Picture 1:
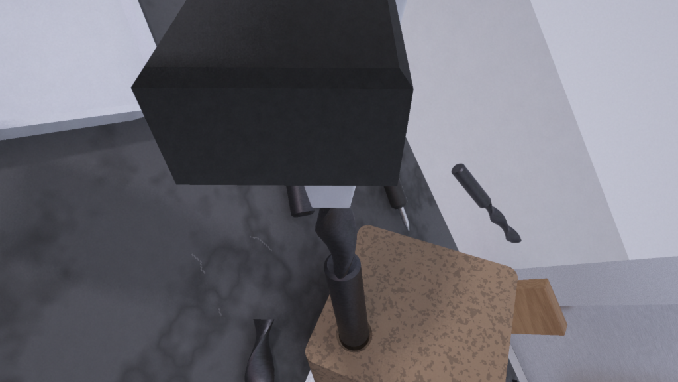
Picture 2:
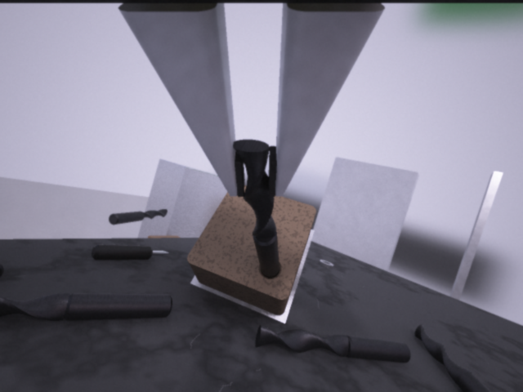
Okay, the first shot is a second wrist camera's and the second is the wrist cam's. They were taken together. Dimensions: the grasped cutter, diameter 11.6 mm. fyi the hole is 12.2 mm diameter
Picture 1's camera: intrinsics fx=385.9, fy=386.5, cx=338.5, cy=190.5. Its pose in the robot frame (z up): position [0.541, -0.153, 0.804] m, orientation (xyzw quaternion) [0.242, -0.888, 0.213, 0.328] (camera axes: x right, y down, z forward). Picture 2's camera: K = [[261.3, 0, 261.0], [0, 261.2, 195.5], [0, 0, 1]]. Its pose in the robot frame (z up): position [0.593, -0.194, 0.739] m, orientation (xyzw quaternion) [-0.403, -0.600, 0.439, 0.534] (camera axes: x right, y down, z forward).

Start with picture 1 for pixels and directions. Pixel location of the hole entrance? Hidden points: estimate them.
(354, 333)

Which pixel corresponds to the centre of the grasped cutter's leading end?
(354, 333)

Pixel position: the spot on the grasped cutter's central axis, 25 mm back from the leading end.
(348, 299)

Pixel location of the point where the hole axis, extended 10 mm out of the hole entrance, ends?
(353, 323)

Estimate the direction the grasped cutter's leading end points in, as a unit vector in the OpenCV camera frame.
[0.11, 0.72, 0.69]

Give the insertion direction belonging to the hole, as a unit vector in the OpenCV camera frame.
[0.05, 0.66, 0.75]

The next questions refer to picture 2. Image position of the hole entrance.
(270, 268)

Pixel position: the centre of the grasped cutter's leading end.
(270, 267)

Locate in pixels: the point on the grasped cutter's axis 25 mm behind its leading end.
(267, 251)

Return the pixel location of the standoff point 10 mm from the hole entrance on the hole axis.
(270, 261)

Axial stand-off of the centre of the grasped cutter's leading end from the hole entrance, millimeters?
0.6 mm

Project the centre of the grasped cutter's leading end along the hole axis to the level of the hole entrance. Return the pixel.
(270, 268)

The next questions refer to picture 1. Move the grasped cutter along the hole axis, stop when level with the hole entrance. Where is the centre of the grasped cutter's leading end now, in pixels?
(354, 333)

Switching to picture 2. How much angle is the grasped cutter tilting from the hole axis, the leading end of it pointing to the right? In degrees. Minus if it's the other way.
4.6

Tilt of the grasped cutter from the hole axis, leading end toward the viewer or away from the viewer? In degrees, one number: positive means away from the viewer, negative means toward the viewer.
3.9

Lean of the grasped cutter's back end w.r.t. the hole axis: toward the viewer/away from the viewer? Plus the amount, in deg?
Toward, 3.9°

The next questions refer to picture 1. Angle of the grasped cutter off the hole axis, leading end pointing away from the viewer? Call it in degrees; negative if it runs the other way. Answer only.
-5.0
